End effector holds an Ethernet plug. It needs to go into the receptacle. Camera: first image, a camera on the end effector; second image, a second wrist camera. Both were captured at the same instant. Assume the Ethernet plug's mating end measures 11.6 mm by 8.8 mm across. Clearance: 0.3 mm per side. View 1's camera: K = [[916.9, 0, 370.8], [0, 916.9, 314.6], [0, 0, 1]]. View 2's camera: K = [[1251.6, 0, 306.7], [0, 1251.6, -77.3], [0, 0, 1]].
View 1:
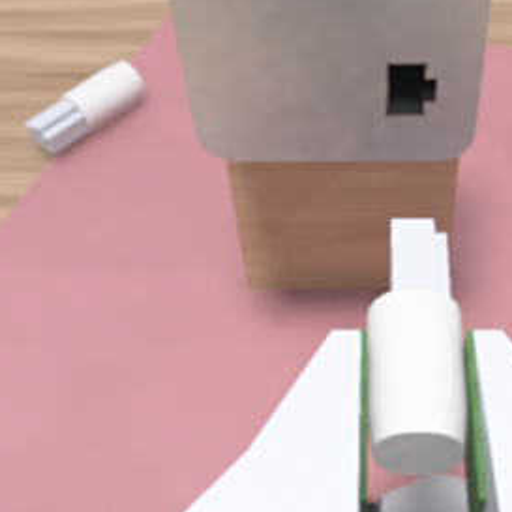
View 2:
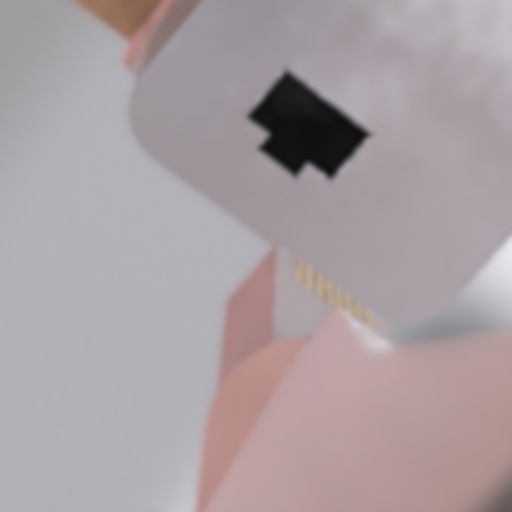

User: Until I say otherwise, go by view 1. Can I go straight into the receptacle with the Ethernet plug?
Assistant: Yes. It's lined up and straight, so push it straight in.
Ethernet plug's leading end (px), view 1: [411, 242]
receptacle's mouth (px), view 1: [406, 90]
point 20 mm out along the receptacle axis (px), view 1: [408, 163]
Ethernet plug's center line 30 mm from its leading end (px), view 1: [416, 396]
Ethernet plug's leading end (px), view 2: [307, 310]
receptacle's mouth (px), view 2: [308, 125]
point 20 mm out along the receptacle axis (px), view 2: [309, 206]
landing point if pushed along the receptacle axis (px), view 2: [307, 124]
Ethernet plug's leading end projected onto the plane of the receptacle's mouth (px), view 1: [406, 90]
